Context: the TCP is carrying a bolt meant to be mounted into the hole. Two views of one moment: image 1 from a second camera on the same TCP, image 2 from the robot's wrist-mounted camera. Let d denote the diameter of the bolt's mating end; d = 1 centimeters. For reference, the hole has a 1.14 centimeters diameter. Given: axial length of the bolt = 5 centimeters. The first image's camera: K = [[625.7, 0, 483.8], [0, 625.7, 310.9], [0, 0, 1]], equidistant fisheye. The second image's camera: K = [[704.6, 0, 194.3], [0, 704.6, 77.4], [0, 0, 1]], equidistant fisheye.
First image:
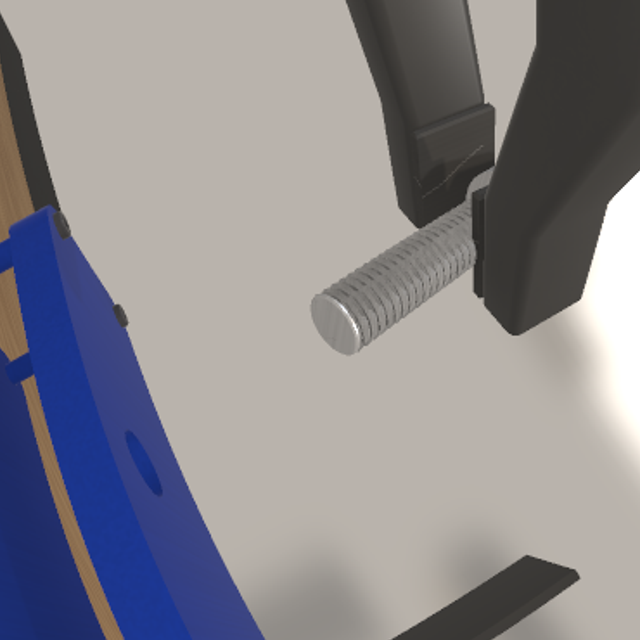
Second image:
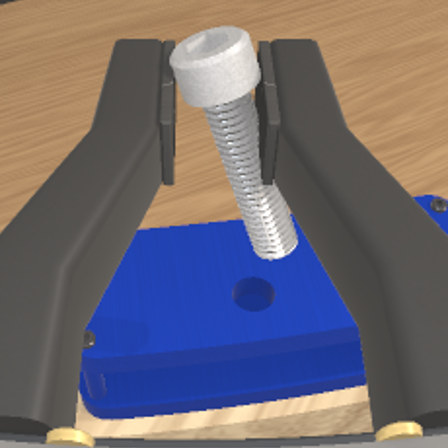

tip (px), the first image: [332, 326]
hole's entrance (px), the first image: [143, 463]
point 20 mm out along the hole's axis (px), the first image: [256, 404]
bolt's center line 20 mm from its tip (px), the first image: [425, 262]
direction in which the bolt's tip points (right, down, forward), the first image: [-0.59, 0.49, -0.65]
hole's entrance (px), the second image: [253, 294]
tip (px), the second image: [276, 245]
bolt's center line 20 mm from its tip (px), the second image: [251, 172]
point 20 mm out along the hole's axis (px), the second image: [258, 246]
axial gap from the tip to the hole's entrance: 34.3 mm
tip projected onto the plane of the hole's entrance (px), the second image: [264, 330]
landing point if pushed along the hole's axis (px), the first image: [113, 439]
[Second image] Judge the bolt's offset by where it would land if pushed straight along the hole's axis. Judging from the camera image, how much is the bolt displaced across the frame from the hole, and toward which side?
4.0 mm toward the right
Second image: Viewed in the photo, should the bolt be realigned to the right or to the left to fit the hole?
Left
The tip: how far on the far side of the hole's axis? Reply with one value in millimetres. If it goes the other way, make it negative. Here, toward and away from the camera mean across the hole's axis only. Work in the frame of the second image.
-11.0
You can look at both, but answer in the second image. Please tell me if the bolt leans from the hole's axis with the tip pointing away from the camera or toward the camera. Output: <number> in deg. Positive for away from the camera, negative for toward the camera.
-8
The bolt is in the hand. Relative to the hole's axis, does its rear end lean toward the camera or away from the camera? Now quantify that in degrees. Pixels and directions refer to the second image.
8 degrees away
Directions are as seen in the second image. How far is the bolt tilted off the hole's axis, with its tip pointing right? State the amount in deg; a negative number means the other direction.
20
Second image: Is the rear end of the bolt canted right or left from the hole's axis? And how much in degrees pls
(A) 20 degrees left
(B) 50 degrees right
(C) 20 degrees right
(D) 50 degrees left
A
